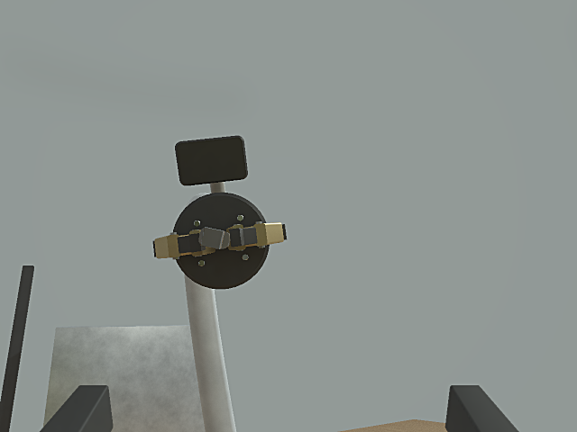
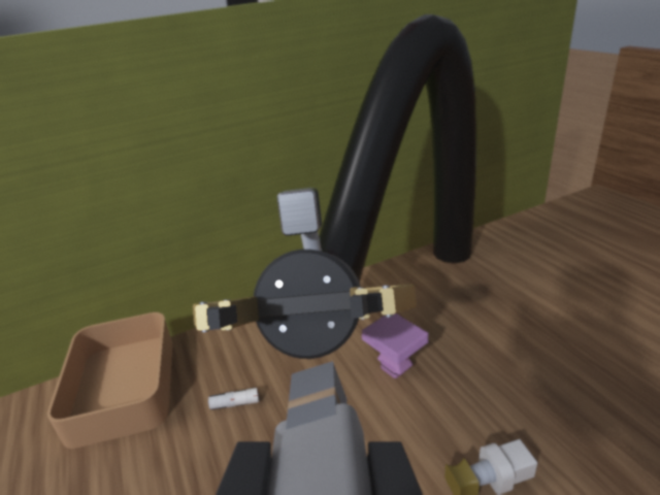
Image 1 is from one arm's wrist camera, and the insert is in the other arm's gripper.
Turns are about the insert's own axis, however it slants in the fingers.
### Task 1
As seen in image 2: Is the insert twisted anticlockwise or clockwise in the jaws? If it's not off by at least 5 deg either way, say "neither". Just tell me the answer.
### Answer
anticlockwise
